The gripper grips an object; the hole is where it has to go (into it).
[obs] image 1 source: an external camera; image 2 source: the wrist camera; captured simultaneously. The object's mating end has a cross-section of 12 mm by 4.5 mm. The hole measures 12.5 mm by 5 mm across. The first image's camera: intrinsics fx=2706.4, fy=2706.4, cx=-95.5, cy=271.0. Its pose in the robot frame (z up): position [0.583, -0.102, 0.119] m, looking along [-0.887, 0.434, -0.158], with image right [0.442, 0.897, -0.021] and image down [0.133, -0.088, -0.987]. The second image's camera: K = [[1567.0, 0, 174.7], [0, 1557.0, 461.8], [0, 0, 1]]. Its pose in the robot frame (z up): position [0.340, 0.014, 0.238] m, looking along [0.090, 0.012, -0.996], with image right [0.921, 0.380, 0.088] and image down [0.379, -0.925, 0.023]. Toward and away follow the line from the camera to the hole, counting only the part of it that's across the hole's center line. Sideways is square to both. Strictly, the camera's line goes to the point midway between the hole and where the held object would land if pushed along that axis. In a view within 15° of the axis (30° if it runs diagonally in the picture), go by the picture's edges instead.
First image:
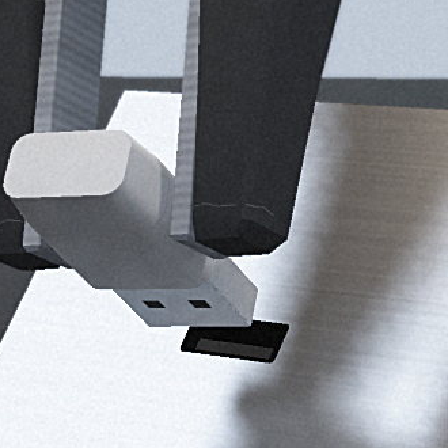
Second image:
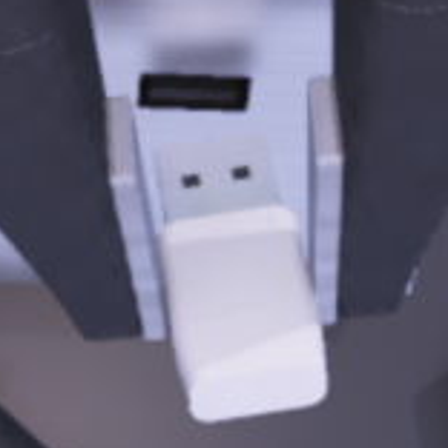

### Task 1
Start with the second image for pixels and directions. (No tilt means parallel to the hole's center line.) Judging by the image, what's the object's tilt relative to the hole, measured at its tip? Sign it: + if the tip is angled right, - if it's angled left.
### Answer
-4.9°
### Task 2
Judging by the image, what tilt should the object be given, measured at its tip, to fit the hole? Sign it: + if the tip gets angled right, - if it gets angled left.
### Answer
4.9°
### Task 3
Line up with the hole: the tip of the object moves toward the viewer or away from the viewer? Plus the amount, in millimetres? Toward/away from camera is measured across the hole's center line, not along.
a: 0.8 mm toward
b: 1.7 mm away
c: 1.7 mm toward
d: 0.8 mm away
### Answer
c
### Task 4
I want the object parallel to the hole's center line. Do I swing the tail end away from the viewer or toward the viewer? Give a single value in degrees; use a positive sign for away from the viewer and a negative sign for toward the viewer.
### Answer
-7.2
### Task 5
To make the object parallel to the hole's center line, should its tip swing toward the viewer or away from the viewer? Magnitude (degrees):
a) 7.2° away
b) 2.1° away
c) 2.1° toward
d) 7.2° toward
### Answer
a
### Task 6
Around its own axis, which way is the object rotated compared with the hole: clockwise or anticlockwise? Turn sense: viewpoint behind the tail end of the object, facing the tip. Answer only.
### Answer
Anticlockwise
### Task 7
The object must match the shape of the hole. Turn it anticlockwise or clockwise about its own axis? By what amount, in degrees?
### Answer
10.1° clockwise
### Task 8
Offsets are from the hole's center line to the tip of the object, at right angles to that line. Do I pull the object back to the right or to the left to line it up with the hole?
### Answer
left
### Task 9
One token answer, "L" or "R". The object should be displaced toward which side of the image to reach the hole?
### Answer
L
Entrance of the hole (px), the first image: (233, 337)
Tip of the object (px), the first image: (203, 308)
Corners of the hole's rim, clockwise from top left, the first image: (195, 312), (290, 324), (273, 364), (177, 350)
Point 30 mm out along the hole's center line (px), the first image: (99, 178)
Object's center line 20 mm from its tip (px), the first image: (121, 221)
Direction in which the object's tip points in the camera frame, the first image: [0.49, 0.44, 0.75]
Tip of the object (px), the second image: (209, 152)
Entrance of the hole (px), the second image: (194, 92)
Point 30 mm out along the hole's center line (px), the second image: (209, 281)
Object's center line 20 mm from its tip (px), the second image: (238, 295)
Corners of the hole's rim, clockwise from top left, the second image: (139, 71), (252, 76), (247, 113), (136, 108)
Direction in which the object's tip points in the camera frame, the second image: [-0.13, -0.83, 0.54]
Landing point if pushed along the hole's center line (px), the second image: (205, 103)
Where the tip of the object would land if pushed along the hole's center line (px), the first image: (239, 350)
